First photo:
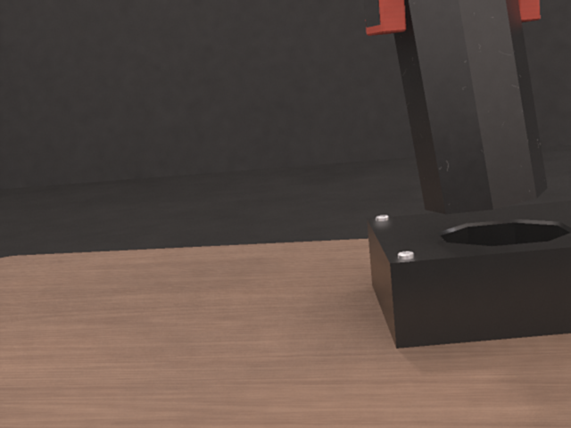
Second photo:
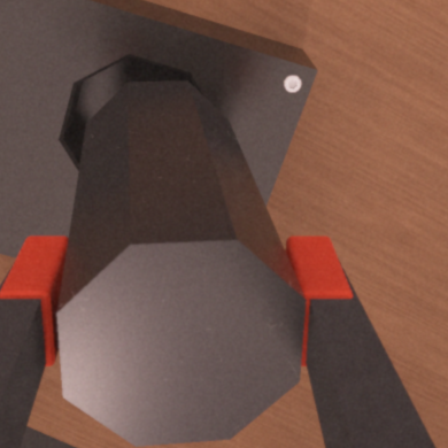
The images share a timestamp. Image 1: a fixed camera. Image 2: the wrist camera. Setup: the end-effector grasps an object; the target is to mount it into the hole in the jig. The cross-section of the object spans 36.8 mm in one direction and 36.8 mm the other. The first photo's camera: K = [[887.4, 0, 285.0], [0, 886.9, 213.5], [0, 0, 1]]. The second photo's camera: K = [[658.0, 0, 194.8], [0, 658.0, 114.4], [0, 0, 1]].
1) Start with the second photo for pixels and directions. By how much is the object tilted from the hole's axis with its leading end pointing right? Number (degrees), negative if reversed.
-6
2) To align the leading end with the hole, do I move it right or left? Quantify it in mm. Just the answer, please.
6.0 mm left
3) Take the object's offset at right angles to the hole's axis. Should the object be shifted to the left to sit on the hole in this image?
Yes
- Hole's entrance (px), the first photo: (504, 231)
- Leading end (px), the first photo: (485, 199)
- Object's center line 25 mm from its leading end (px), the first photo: (473, 124)
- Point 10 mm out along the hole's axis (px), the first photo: (502, 202)
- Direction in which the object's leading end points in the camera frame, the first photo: [0.20, 0.97, 0.15]
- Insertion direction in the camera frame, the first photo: [0.09, 0.98, 0.16]
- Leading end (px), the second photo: (158, 148)
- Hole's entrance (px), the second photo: (138, 132)
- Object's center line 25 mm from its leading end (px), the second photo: (163, 191)
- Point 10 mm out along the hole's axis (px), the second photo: (135, 145)
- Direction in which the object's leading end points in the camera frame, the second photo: [-0.10, -0.34, 0.94]
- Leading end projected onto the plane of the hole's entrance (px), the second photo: (160, 133)
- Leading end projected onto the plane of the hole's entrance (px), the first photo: (487, 234)
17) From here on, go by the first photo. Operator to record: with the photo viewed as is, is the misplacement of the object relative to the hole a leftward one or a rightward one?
Leftward
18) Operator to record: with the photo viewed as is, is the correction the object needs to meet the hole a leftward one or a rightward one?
Rightward
